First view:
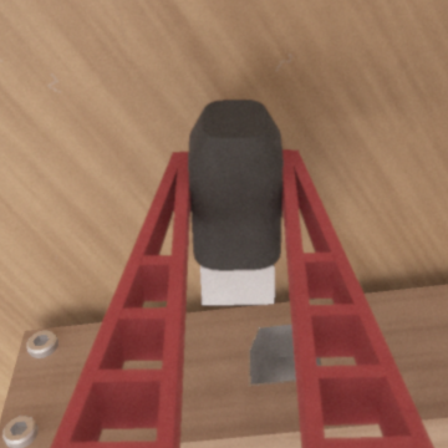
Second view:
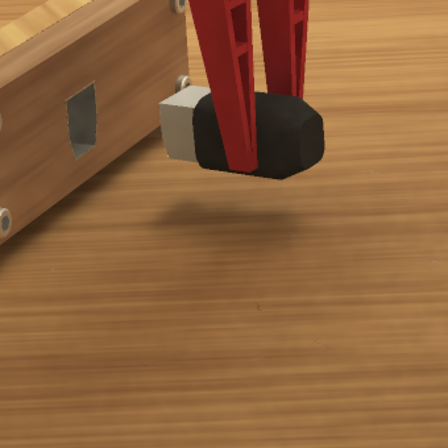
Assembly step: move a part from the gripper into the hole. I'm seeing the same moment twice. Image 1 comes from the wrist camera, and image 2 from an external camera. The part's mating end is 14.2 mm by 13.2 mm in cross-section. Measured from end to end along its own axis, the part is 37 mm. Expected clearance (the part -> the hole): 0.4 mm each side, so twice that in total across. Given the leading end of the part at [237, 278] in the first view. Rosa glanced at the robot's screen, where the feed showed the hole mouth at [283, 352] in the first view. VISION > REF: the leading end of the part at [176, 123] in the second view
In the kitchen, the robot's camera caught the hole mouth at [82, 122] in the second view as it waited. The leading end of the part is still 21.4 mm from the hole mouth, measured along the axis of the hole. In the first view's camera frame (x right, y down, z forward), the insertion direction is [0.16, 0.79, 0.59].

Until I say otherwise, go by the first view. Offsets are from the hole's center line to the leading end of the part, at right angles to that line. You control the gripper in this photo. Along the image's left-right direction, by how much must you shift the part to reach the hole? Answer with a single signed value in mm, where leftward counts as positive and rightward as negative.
-6.1 mm
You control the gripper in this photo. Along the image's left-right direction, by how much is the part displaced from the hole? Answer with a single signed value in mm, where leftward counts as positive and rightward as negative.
+6.1 mm
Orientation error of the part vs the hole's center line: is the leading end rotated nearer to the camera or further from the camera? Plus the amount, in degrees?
Further, 2°
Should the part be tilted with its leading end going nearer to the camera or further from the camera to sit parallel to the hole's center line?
Nearer
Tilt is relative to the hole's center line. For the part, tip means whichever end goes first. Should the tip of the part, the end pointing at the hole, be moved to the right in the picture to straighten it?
Yes
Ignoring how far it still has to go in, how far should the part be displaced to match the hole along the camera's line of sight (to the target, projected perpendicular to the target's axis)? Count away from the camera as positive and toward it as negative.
-1.2 mm
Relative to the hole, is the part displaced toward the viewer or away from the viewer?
Away from the viewer
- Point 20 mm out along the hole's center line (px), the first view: [270, 281]
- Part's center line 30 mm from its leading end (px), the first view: [235, 150]
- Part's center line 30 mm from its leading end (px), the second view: [287, 138]
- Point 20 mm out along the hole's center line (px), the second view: [159, 129]
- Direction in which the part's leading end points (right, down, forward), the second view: [-0.83, -0.16, 0.53]
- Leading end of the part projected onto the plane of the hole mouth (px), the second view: [94, 115]
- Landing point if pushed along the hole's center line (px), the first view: [254, 354]
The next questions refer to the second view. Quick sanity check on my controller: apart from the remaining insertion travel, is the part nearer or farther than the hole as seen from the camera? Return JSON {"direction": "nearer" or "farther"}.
{"direction": "farther"}
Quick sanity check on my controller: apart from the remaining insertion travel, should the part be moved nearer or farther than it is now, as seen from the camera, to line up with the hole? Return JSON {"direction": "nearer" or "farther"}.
{"direction": "nearer"}
